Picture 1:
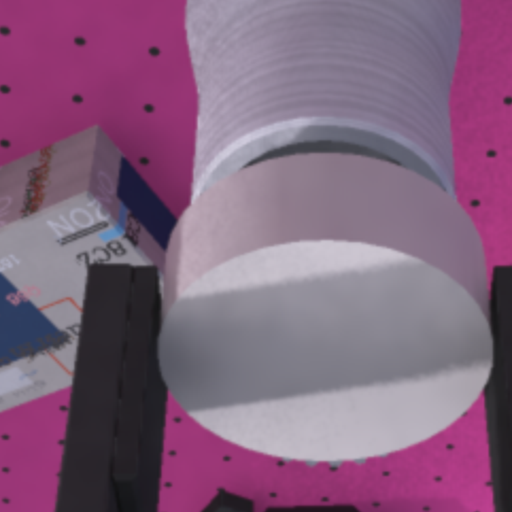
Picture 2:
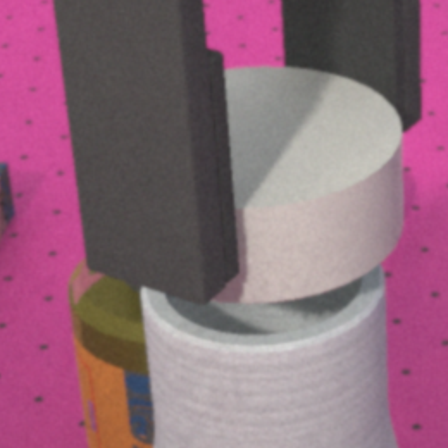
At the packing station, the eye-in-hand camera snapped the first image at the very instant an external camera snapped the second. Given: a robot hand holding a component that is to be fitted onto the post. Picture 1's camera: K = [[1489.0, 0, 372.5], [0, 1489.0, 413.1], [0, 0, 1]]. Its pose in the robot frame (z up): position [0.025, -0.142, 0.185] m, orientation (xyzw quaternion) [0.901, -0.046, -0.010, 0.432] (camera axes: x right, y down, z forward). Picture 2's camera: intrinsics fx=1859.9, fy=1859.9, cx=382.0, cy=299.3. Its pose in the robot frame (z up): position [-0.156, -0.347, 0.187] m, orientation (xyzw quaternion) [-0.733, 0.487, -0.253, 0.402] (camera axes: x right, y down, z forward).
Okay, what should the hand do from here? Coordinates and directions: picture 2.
It's lined up and straight, so slide it straight on.

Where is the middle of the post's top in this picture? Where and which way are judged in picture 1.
(324, 224)

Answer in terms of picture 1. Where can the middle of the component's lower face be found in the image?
(326, 272)

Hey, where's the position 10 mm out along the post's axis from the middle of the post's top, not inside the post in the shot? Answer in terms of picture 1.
(324, 290)

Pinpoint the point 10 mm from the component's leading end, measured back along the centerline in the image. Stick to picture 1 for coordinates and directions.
(326, 341)

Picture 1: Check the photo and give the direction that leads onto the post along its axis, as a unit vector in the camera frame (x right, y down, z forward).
[-0.02, -0.78, 0.63]

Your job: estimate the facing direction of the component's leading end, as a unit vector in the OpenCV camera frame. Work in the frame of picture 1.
[-0.02, -0.78, 0.63]

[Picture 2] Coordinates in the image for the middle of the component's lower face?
(259, 225)

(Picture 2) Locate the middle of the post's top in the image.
(263, 278)

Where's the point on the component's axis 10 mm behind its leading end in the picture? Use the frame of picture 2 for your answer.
(254, 151)

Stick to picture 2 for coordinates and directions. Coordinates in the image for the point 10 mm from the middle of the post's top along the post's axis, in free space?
(258, 207)

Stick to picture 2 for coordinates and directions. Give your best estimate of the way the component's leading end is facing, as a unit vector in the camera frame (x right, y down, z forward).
[0.02, 0.83, 0.55]

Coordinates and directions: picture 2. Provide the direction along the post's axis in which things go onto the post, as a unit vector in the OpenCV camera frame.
[0.02, 0.83, 0.55]

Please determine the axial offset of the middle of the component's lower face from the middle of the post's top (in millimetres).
7.4 mm

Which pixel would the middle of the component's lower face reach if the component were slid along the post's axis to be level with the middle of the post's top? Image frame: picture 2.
(263, 278)

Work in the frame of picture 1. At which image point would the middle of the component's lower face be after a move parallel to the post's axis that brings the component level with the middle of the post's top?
(325, 224)

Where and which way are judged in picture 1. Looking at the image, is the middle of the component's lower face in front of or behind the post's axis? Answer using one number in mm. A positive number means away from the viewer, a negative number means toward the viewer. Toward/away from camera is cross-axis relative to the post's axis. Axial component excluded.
-0.1
